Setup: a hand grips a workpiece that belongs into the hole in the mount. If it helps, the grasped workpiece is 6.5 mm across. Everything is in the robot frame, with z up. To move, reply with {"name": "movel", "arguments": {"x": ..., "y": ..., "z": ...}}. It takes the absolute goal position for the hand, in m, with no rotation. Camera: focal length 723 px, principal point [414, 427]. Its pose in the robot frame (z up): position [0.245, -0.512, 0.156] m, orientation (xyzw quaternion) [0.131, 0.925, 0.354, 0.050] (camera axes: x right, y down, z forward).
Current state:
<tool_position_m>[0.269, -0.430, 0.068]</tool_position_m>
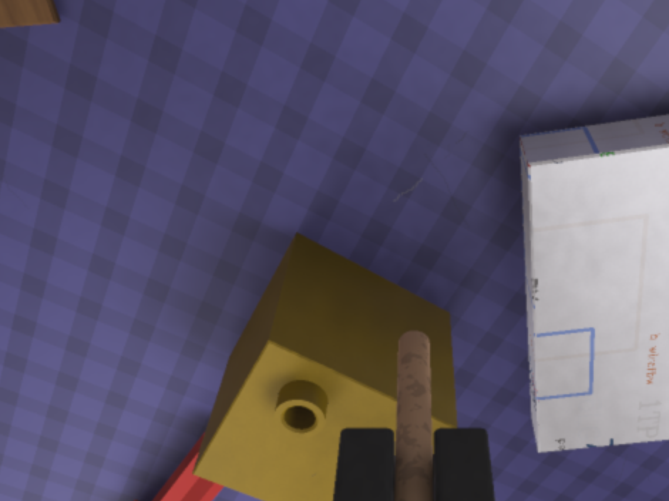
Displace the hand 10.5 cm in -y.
{"name": "movel", "arguments": {"x": 0.269, "y": -0.535, "z": 0.068}}
